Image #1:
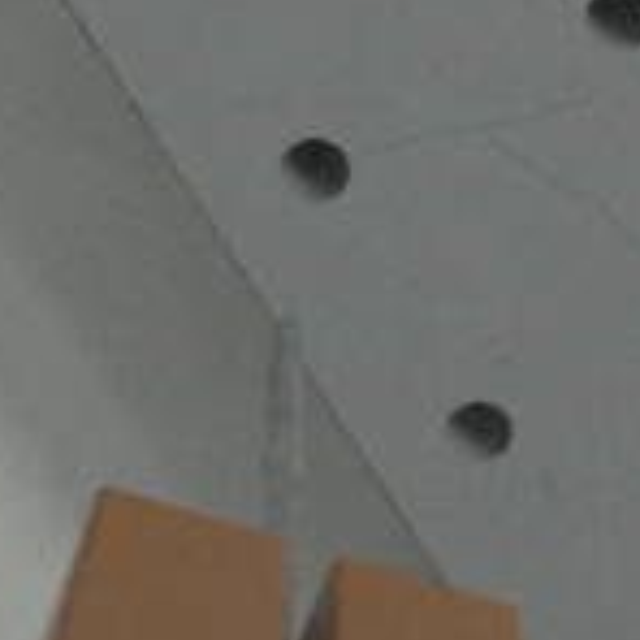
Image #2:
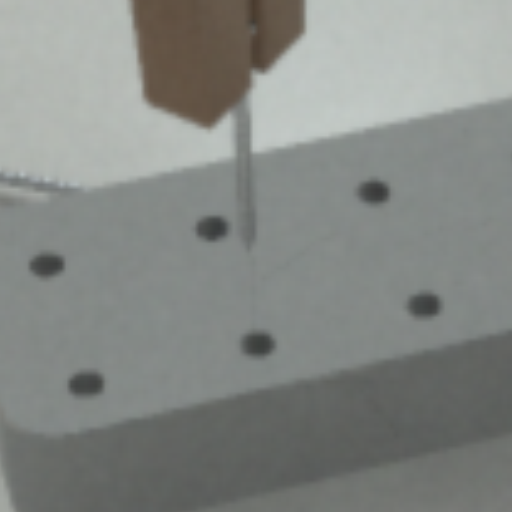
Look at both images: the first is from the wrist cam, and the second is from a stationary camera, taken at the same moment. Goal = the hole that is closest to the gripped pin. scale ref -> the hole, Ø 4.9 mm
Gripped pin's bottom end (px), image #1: [289, 314]
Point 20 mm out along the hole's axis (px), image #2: [250, 238]
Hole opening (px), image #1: [314, 170]
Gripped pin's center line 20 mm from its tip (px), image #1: [276, 516]
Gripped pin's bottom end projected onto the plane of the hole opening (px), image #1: [299, 169]

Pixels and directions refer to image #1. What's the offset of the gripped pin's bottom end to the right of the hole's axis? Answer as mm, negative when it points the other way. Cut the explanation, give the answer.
-1.0

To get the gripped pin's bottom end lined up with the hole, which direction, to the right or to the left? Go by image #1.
Right
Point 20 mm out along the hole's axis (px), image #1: [304, 329]
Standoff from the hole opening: 18.4 mm
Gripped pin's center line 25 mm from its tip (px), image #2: [240, 110]
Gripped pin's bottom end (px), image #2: [249, 252]
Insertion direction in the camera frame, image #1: [0.01, -0.30, 0.95]
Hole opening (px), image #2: [257, 344]
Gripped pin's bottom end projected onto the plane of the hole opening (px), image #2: [255, 349]

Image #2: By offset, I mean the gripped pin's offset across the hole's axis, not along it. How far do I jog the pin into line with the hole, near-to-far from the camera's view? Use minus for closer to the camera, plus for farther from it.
+0.9 mm
